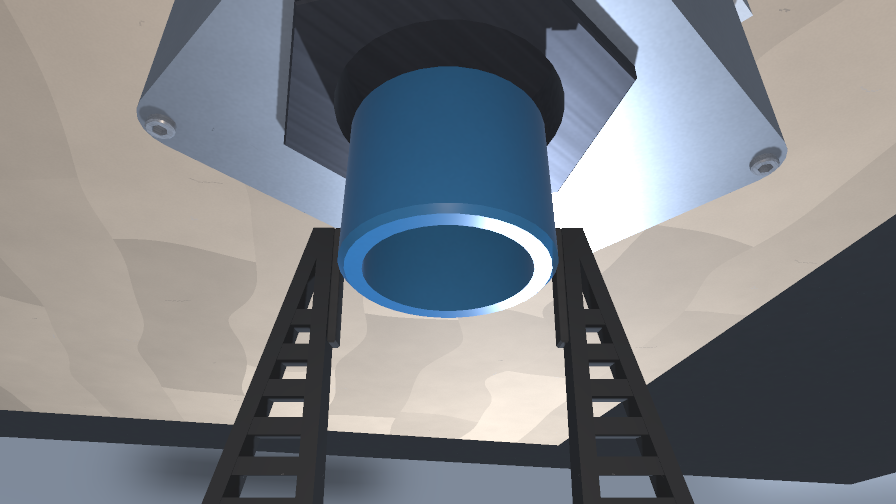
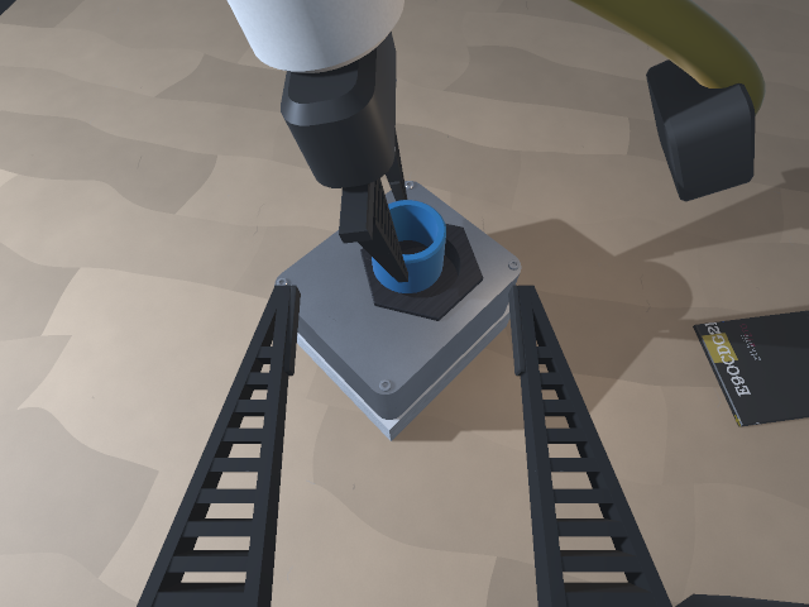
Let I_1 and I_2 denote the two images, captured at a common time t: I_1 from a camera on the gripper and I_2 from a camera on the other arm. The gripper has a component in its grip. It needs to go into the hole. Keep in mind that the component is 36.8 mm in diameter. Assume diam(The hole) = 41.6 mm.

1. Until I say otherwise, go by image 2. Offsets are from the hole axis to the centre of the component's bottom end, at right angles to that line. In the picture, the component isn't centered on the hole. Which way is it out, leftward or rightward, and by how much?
Leftward, 6.9 mm

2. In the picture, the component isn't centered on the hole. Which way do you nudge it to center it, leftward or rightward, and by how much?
Rightward, 6.9 mm
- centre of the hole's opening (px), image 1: (449, 114)
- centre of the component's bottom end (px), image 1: (448, 140)
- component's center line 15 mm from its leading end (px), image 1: (448, 204)
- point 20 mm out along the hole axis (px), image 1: (449, 204)
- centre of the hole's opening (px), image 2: (420, 263)
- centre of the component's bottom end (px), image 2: (407, 262)
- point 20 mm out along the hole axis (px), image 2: (421, 240)
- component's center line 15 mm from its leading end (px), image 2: (407, 246)
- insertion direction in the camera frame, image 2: [0.01, 0.47, 0.88]
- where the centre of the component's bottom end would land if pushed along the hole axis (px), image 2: (407, 262)
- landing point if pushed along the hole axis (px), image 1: (448, 140)

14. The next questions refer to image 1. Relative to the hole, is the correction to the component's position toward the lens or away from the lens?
Toward the lens

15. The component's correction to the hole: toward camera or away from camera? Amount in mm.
Toward camera, 6.9 mm.
